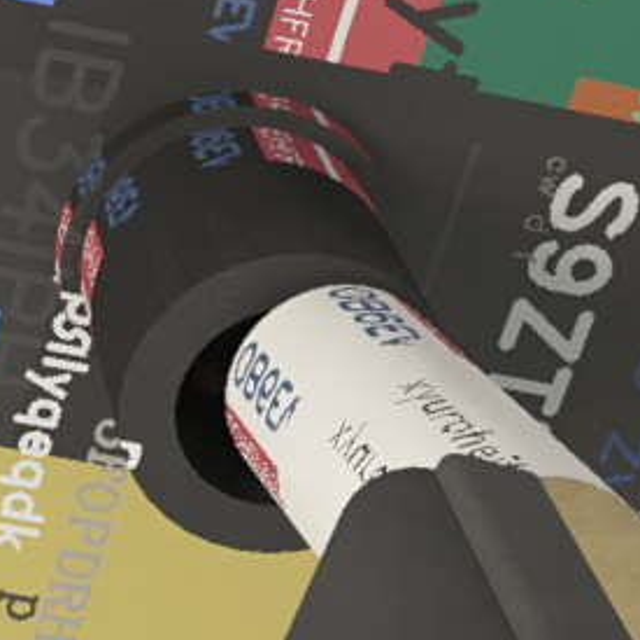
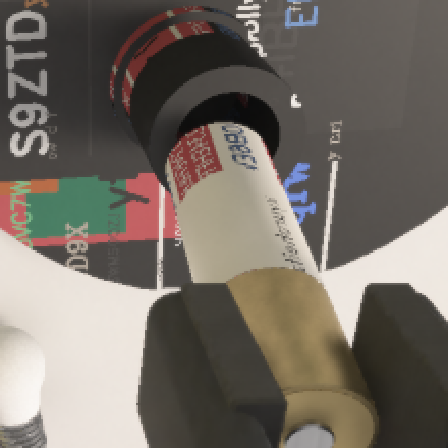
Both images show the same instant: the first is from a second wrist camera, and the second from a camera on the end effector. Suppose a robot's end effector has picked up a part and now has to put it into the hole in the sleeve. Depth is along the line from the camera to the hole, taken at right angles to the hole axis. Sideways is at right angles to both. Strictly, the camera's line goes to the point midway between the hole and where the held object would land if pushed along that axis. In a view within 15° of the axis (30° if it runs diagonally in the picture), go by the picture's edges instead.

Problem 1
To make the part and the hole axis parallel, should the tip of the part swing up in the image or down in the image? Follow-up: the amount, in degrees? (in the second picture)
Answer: 9 degrees down
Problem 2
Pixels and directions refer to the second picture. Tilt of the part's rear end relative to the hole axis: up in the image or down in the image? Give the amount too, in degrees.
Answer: 9 degrees down
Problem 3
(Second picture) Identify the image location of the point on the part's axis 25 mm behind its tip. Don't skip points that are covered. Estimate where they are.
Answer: (244, 248)
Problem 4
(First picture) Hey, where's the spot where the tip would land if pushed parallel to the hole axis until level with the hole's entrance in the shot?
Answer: (327, 376)
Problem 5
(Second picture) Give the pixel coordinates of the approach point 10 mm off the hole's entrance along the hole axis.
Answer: (242, 163)
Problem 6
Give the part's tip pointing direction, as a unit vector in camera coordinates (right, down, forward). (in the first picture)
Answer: [-0.09, -0.32, 0.94]
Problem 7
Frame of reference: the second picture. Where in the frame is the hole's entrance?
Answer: (227, 141)
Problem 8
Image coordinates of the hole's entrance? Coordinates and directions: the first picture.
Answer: (287, 408)
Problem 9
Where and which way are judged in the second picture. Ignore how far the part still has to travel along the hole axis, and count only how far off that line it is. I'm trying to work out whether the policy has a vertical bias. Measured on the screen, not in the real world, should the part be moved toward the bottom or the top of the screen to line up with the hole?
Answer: Top
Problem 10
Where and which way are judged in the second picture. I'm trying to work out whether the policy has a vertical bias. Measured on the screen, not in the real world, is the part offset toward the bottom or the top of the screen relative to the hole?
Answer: Bottom
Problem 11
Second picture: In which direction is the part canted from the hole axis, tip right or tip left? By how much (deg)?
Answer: 3 degrees right
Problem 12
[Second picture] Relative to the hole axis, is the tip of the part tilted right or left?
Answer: Right
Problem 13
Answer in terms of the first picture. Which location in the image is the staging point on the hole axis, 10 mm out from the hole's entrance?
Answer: (311, 467)
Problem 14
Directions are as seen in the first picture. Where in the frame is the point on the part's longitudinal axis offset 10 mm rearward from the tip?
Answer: (373, 433)
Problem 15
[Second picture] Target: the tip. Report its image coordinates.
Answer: (216, 165)
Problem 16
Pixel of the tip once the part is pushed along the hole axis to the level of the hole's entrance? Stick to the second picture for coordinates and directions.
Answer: (213, 160)
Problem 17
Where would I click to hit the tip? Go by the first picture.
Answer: (333, 389)
